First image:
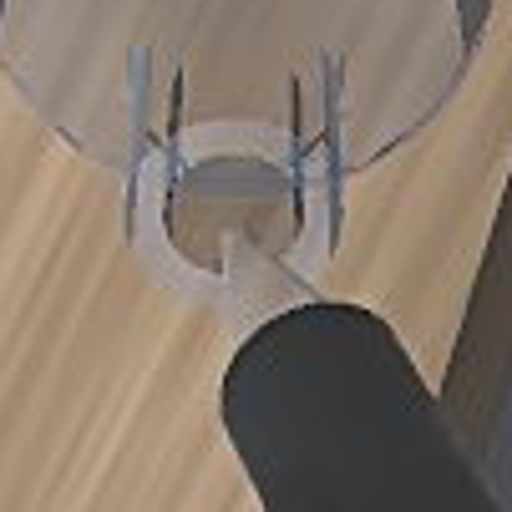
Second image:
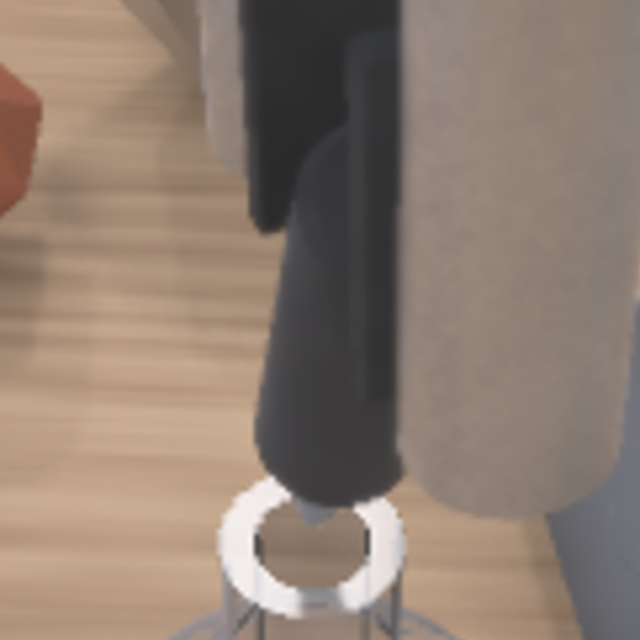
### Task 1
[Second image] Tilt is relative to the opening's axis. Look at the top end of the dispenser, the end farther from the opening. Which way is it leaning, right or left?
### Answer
Right

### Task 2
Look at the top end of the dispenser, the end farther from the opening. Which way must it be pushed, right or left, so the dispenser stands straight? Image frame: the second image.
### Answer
Left

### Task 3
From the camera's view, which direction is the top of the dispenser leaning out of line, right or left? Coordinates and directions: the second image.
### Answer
Right

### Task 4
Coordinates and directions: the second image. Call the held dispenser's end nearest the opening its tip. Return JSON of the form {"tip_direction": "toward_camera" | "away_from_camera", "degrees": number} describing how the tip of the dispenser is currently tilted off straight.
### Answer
{"tip_direction": "away_from_camera", "degrees": 16}

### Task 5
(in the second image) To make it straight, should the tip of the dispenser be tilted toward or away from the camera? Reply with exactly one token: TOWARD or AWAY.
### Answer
TOWARD
